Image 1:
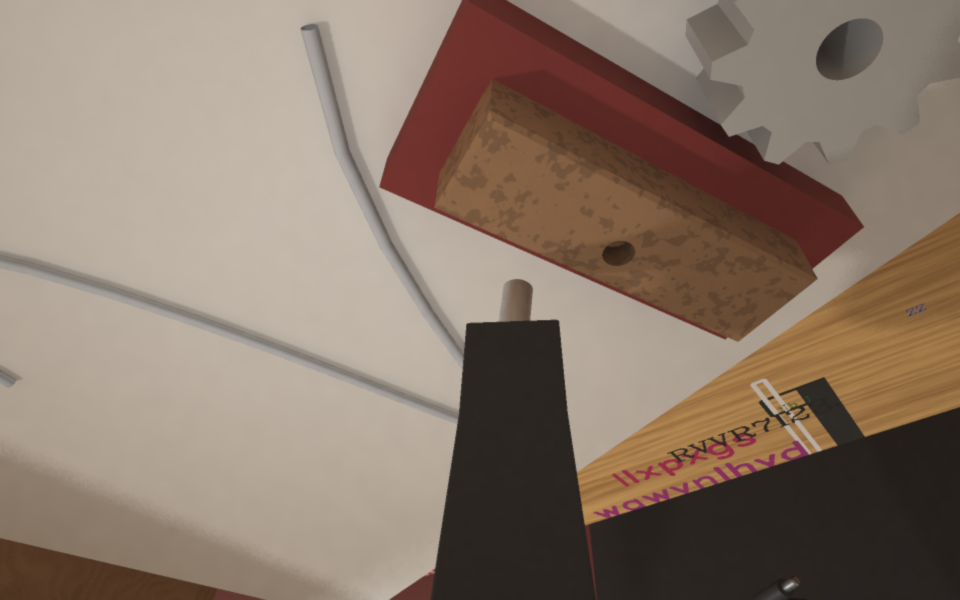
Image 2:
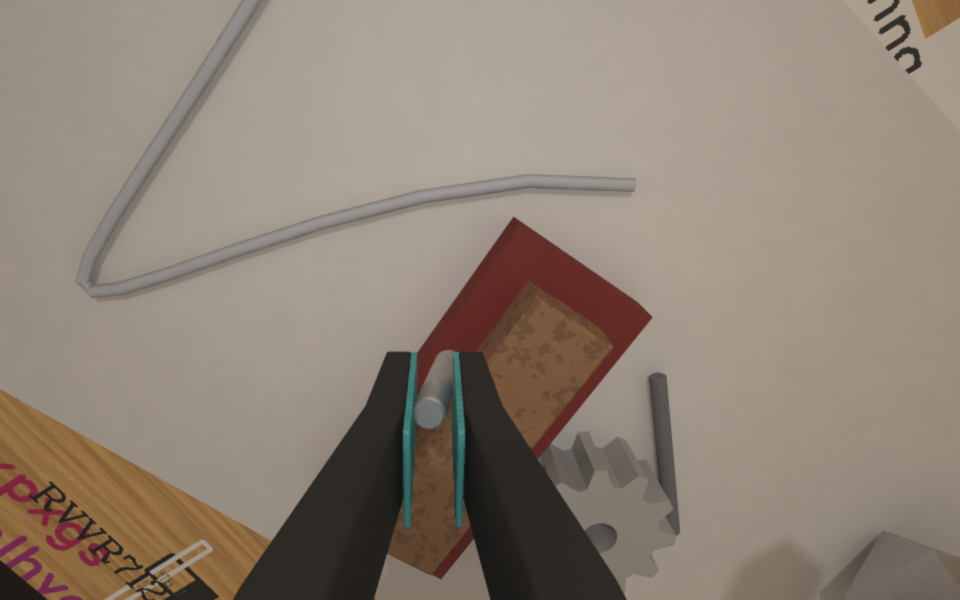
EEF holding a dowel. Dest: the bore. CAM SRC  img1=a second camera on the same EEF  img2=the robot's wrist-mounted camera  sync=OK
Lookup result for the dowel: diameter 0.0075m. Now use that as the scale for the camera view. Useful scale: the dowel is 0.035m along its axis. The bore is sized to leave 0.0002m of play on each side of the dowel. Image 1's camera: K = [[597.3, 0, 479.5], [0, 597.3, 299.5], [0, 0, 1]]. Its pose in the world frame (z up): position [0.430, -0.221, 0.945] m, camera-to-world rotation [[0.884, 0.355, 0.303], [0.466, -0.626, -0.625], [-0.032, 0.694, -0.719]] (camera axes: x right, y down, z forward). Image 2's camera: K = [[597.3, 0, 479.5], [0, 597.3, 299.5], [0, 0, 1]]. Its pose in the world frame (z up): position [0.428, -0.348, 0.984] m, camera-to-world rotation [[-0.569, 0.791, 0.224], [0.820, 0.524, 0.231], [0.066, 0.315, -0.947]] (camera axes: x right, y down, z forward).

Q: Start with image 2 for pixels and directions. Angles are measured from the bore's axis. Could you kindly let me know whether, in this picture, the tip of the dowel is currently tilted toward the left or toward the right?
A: The tip is tilted toward the right.
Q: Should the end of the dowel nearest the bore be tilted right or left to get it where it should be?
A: left
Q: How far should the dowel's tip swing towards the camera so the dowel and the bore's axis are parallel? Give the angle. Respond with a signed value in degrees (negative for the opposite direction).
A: +7
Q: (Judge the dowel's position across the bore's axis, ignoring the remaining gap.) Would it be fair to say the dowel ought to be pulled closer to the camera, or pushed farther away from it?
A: pushed
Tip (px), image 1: (518, 286)
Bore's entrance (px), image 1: (618, 253)
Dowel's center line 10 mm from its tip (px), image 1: (514, 319)
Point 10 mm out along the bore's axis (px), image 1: (624, 281)
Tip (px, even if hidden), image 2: (449, 362)
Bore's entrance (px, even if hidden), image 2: (474, 438)
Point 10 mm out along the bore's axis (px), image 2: (476, 457)
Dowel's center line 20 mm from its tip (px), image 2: (438, 388)
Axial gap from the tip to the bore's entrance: 1.9 mm
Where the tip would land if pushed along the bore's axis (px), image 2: (448, 359)
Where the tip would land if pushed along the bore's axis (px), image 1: (518, 281)
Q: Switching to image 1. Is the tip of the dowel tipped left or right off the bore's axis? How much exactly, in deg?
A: 7° right
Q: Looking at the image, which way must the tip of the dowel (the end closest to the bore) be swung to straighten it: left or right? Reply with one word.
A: left
